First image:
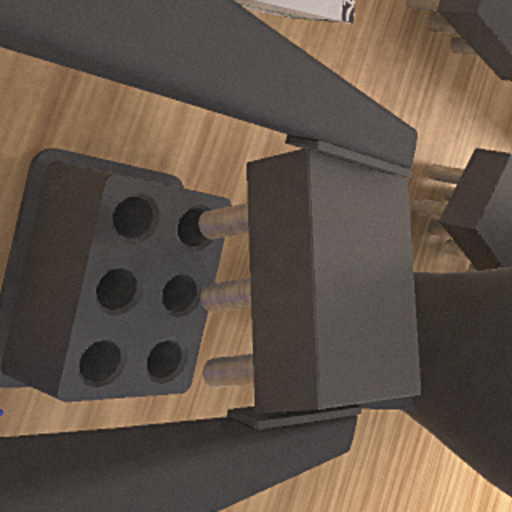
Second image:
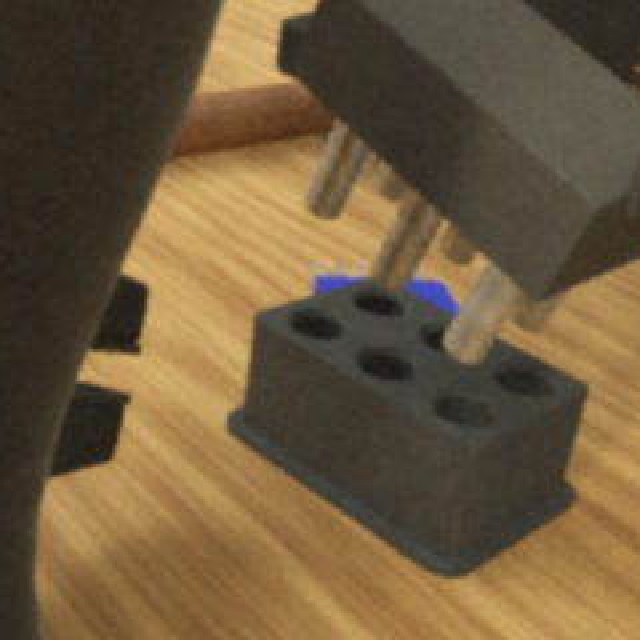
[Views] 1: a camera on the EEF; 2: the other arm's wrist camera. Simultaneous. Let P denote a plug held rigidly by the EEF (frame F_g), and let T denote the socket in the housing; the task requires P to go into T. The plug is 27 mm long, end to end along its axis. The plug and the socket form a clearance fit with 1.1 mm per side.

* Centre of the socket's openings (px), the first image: (152, 292)
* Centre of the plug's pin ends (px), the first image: (241, 299)
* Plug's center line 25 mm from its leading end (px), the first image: (361, 281)
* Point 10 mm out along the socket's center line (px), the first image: (192, 305)
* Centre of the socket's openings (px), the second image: (420, 350)
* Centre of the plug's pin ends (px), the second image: (423, 263)
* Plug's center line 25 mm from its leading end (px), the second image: (523, 82)
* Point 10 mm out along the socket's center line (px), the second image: (434, 278)
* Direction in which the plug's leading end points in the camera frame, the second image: [-0.38, 0.70, 0.60]
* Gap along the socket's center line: 0.0143 m
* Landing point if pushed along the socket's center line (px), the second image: (403, 370)
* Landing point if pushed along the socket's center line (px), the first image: (184, 281)
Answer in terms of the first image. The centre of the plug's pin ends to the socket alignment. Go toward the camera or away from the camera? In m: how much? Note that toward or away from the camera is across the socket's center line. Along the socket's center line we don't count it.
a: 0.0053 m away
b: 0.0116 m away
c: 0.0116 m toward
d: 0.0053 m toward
d
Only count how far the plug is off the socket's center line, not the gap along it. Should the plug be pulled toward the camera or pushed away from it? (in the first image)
pulled
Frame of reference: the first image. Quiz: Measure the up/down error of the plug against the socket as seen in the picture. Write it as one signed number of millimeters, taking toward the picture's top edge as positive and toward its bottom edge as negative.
+3.3 mm
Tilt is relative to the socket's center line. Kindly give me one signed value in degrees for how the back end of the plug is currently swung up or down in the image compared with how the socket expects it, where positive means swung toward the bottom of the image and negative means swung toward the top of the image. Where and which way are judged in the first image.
-19°
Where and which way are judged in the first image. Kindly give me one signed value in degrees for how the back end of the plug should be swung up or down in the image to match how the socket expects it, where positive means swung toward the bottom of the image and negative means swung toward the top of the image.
+19°
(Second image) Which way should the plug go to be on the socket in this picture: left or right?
right
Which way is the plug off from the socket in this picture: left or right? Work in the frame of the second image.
left
